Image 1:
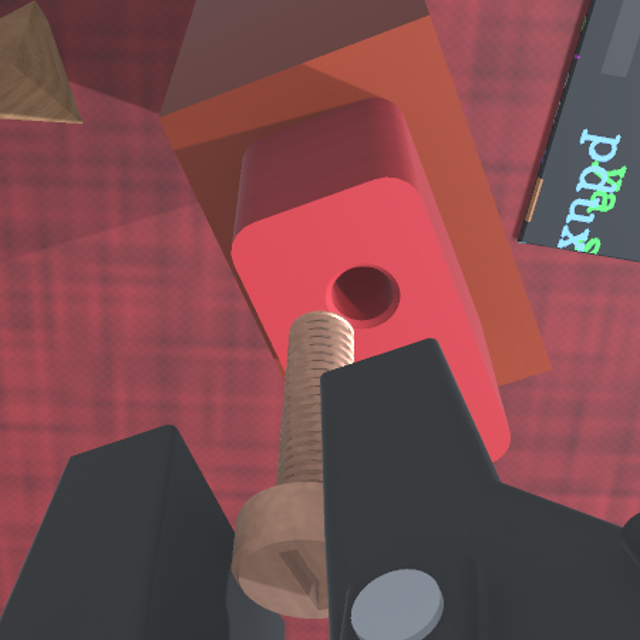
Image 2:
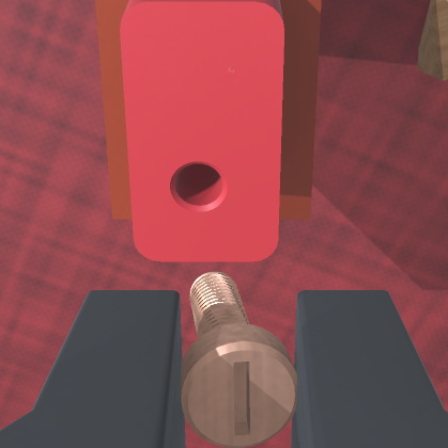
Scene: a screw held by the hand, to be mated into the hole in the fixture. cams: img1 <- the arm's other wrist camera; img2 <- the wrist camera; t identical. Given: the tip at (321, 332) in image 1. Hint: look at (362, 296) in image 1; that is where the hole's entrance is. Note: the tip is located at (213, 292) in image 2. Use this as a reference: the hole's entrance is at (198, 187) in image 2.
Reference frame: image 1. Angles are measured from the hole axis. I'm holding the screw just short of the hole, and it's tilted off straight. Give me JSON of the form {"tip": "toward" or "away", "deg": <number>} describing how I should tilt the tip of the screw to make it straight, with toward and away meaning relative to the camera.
{"tip": "away", "deg": 14}
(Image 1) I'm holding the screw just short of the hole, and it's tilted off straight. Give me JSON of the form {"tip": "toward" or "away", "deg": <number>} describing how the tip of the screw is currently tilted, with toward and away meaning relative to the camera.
{"tip": "toward", "deg": 14}
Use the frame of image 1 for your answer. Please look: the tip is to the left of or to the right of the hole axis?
left
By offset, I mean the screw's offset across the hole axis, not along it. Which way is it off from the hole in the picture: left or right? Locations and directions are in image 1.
Left
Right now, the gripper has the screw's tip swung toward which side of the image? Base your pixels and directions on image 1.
Right
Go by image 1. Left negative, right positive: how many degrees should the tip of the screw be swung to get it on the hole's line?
-4°
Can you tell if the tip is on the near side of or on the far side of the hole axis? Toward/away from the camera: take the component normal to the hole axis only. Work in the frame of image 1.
near side
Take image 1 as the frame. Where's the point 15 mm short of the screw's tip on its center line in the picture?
(314, 466)
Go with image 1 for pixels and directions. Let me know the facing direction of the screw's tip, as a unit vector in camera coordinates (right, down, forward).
[0.05, -0.66, 0.75]
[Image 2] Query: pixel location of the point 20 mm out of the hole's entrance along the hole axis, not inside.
(191, 269)
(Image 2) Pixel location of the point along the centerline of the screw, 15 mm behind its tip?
(228, 348)
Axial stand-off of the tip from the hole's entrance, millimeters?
16 mm
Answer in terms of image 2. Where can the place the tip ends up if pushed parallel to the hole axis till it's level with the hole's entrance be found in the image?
(216, 227)
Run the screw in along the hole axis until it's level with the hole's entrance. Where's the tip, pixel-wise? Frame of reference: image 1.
(319, 253)
